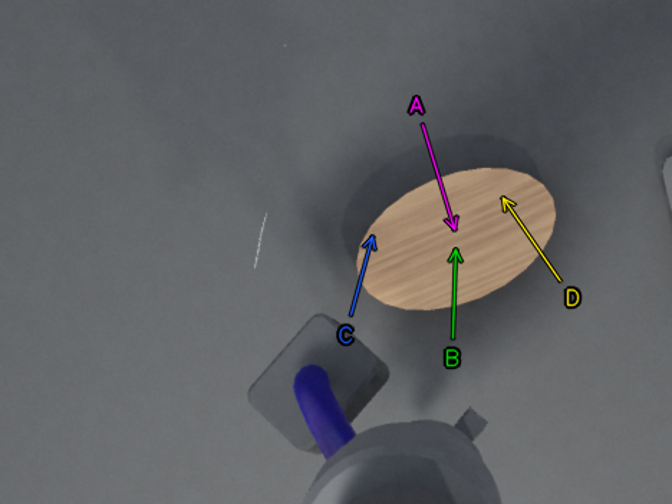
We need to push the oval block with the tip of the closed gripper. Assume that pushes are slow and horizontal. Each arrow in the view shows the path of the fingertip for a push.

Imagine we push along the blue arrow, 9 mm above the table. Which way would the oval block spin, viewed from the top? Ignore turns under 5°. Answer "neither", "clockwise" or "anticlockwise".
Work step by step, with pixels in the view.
The push goes from (350, 315) to (372, 236).
In the view, it goes mostly up.
The center of mass is at (456, 238).
The push's line passes left of the center of mass.
Pushing up, left of the center of mass, turns it clockwise.
Answer: clockwise
